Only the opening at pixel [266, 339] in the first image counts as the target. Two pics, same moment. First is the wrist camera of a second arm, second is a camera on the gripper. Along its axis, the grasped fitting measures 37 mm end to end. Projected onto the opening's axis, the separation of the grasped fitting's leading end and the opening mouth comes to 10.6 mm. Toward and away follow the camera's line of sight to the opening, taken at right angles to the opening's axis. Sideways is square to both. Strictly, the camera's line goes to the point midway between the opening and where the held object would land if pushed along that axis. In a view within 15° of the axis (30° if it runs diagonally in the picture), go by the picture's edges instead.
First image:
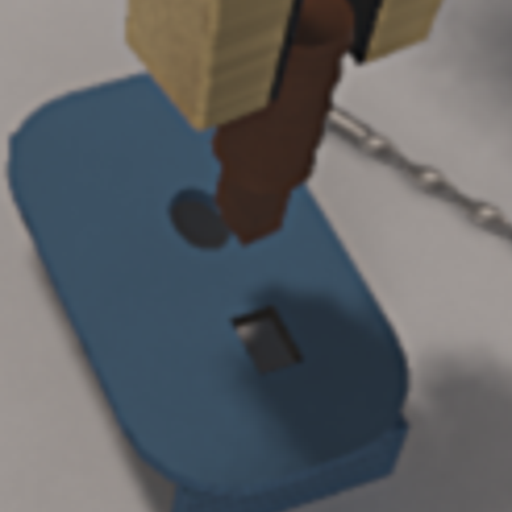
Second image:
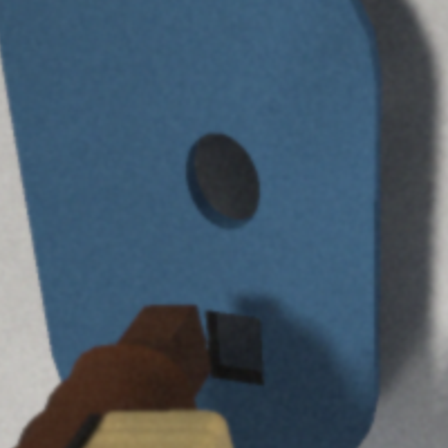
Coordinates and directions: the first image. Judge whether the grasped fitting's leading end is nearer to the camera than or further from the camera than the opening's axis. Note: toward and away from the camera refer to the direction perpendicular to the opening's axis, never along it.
further
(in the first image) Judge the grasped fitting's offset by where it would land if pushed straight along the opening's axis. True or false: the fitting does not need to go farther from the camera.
True
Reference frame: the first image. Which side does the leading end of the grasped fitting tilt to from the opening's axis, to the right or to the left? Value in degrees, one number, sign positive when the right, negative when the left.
-2
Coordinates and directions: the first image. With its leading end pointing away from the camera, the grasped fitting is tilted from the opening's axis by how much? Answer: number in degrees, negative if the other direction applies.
-2
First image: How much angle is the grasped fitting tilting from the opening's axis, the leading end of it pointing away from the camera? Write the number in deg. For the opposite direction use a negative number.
-2
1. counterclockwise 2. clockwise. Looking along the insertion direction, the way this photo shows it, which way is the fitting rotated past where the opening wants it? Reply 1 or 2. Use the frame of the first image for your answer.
1
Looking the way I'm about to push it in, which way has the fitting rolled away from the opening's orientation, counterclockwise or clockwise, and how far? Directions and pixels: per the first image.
Counterclockwise, 9°.
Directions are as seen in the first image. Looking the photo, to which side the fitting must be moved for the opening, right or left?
Right
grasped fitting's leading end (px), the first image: [242, 230]
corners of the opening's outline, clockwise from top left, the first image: [231, 319], [272, 306], [302, 359], [260, 372]
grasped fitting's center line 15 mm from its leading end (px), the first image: [264, 147]
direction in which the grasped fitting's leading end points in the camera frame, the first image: [-0.06, 0.65, 0.75]
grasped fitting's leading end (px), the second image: [188, 323]
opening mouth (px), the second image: [235, 348]
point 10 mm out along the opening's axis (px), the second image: [201, 397]
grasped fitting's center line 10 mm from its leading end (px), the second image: [152, 378]
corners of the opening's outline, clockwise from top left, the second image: [207, 311], [258, 319], [261, 383], [212, 376]
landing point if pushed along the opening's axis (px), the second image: [226, 274]
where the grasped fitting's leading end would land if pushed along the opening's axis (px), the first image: [232, 282]
